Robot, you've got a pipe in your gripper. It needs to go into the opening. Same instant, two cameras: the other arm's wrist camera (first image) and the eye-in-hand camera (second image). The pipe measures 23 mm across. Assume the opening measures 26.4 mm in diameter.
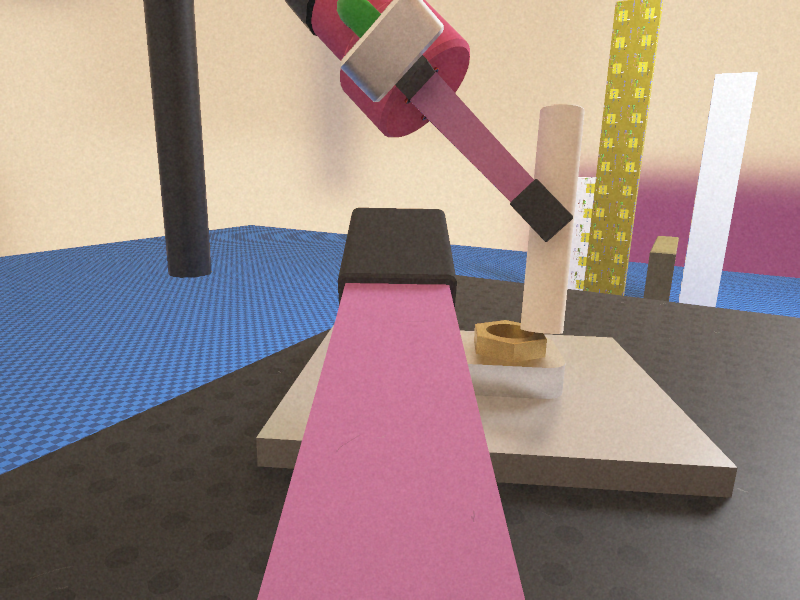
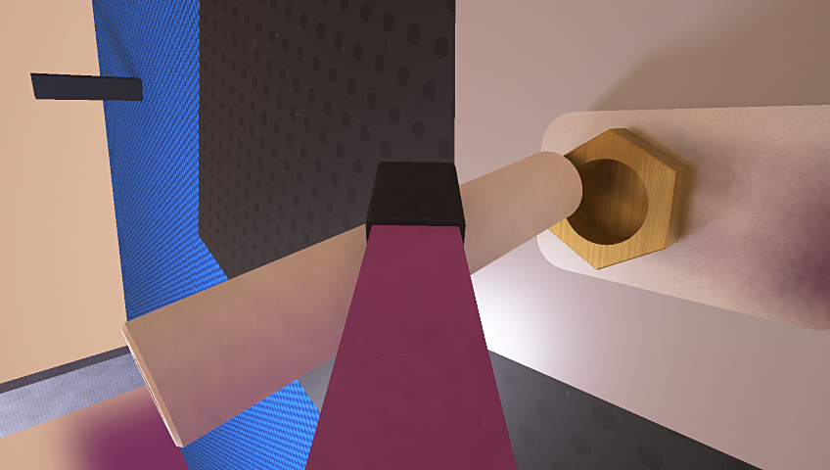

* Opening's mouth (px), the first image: [509, 330]
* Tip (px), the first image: [541, 330]
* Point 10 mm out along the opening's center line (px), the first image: [510, 313]
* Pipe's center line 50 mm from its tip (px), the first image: [549, 240]
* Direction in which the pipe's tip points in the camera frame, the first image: [-0.07, 0.99, 0.08]
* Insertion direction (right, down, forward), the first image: [-0.02, 0.97, 0.25]
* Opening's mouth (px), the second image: [602, 202]
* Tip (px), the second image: [549, 186]
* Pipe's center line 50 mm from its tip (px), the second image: [441, 240]
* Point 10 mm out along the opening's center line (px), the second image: [587, 207]
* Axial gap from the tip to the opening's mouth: 0.0022 m
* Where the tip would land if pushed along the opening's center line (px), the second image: [553, 185]
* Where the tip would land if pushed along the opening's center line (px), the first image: [541, 334]

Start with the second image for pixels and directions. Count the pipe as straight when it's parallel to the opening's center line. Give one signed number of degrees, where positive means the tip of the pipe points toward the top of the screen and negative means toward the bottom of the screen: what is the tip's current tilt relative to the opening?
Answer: 9

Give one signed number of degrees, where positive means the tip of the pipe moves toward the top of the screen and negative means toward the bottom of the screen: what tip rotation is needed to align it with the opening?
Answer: -9

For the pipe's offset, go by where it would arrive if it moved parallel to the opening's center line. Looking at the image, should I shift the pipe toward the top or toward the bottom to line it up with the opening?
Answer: Shift it toward the bottom of the image.

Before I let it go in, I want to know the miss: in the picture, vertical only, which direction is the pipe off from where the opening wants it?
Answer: Up

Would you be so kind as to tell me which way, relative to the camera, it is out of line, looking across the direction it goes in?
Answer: Away from the camera

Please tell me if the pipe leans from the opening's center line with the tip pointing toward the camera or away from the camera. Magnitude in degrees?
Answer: Toward, 5°

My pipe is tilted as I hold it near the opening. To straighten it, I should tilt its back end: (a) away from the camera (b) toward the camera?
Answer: b
